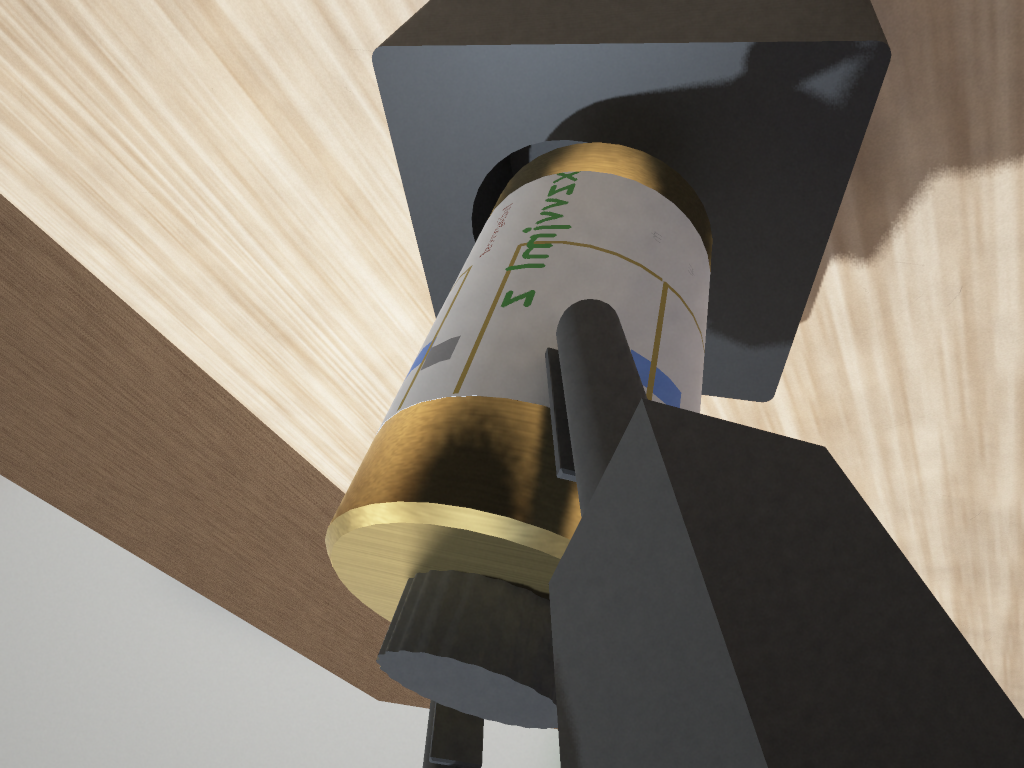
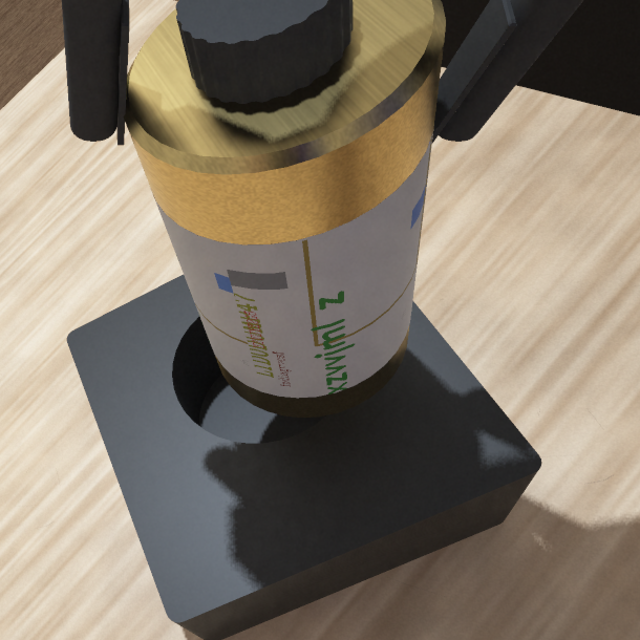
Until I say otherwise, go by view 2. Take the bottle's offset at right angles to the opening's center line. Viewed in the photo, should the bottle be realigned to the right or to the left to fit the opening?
Left
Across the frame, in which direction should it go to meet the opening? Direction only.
left
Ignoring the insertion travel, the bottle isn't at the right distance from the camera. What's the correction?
Move it farther from the camera.
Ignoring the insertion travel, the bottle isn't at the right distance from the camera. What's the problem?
It's too close to the camera.
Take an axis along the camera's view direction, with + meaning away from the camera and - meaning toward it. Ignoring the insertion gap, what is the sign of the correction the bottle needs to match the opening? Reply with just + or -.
+
